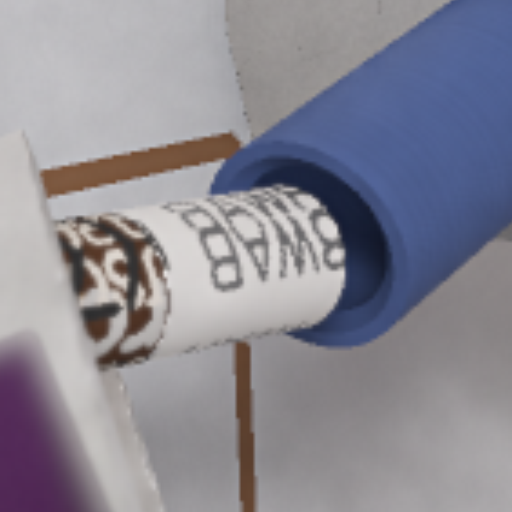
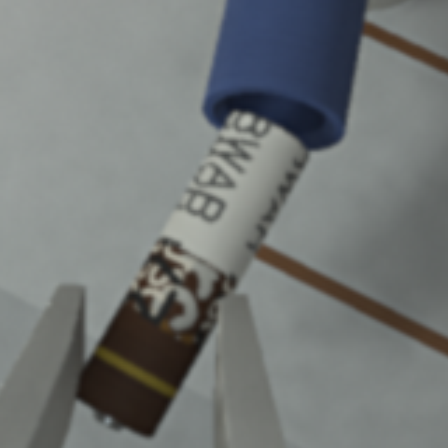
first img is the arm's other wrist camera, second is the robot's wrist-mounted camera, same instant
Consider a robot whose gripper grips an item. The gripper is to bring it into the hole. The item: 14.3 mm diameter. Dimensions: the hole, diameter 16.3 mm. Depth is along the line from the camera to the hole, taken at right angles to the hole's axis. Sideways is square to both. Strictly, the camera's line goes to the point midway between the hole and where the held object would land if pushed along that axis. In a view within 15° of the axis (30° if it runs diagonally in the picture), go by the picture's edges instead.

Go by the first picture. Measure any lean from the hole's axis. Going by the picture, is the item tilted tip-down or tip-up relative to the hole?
tip-down
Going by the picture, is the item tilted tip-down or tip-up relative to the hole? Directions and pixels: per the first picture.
tip-down
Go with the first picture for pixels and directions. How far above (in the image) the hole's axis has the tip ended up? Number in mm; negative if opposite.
0.0
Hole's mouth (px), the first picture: (303, 246)
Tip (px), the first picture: (290, 256)
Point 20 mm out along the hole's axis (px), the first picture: (185, 339)
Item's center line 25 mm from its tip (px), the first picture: (101, 291)
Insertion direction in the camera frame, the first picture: [0.70, -0.43, 0.57]
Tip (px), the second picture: (270, 135)
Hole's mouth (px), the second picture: (273, 121)
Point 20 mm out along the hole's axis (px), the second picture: (249, 240)
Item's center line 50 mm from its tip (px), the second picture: (110, 416)
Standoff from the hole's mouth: 2.3 mm
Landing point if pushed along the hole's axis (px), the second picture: (273, 122)
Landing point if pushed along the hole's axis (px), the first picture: (303, 246)
